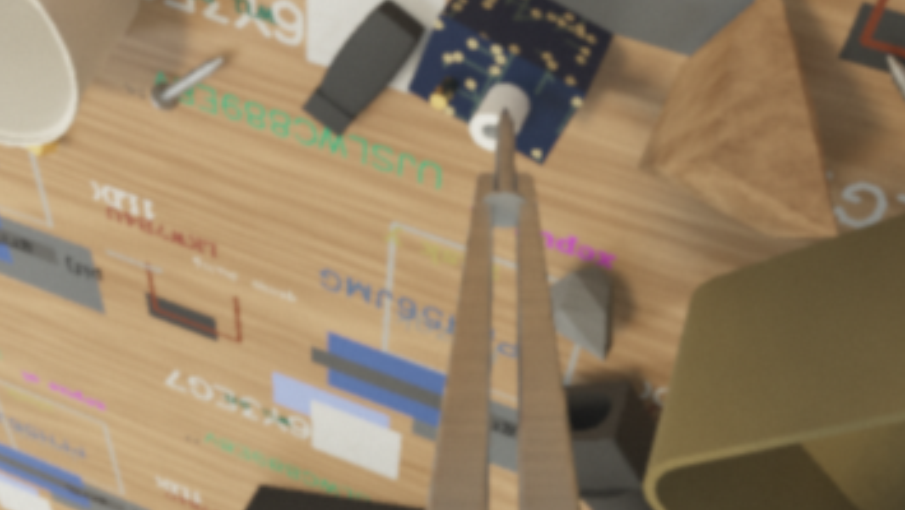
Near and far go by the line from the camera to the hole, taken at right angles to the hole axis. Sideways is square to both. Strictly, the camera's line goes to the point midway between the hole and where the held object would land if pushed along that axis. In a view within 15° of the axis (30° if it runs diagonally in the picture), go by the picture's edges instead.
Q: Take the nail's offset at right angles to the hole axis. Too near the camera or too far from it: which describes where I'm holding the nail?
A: Too near the camera.
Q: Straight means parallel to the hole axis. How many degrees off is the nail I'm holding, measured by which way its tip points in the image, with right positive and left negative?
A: -17°
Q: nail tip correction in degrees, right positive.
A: 17
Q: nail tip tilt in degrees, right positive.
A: -17
